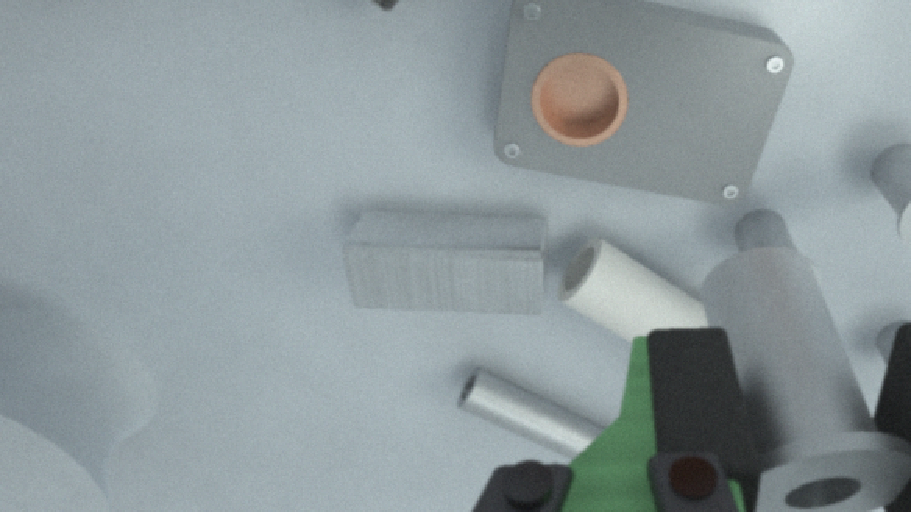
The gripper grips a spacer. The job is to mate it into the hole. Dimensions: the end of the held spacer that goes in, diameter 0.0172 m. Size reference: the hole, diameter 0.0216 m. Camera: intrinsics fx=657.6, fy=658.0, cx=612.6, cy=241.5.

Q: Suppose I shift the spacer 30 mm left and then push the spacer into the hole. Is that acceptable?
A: Not yet. Swing the spacer's rear end 3° left and 15° toward the camera, pivoting on its tip. Then make that move, and slide it straight in.
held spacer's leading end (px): (756, 284)
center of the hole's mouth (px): (579, 102)
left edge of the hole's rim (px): (540, 107)
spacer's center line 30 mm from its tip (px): (816, 475)
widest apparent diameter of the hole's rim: 80 px
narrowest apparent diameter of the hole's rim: 75 px
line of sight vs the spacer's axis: 54°
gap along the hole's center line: 90 mm
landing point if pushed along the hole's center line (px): (690, 86)
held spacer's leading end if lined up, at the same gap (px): (562, 309)
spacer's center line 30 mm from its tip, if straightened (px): (807, 440)
